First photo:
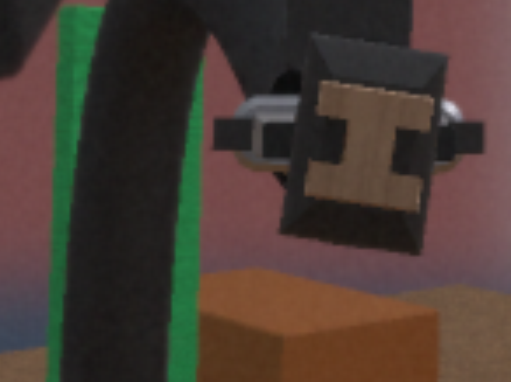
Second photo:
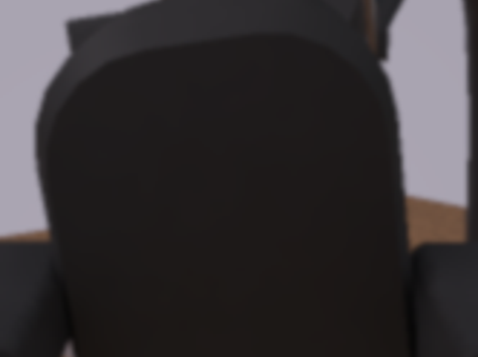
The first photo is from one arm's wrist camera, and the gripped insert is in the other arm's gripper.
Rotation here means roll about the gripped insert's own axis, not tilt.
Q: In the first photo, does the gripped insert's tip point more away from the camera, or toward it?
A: Toward

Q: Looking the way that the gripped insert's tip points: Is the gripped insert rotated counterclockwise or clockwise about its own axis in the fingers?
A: Counterclockwise

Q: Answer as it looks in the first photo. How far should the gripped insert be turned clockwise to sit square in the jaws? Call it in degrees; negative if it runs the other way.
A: -8

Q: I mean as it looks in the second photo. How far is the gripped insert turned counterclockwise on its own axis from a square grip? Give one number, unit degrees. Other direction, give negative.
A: +8
